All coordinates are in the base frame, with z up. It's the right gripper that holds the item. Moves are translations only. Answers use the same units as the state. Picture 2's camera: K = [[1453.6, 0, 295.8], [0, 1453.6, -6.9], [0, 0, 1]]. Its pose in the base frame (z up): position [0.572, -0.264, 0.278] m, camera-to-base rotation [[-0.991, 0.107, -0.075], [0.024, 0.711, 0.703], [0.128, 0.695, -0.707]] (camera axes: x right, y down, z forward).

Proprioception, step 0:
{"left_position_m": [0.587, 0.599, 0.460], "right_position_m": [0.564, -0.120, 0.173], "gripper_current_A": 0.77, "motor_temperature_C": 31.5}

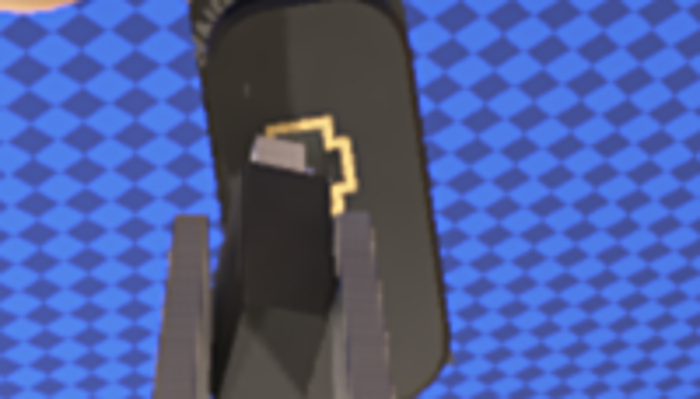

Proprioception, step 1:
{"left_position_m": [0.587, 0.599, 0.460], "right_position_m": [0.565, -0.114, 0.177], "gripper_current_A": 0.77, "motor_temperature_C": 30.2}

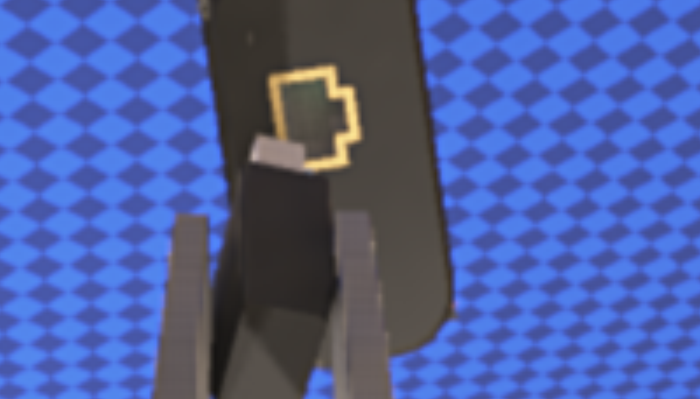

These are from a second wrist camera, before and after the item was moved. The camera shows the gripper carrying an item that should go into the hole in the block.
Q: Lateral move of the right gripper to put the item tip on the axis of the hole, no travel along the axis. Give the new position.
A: [0.559, -0.119, 0.173]
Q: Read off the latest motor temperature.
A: 30.2 C
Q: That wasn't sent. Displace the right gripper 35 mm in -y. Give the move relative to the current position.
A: [0.000, -0.035, 0.000]
